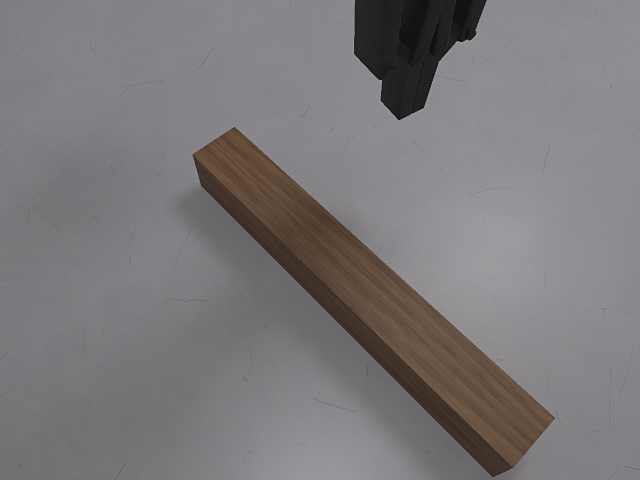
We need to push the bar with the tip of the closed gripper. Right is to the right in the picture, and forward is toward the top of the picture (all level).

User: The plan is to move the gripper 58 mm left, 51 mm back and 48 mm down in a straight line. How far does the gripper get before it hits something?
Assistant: About 63 mm
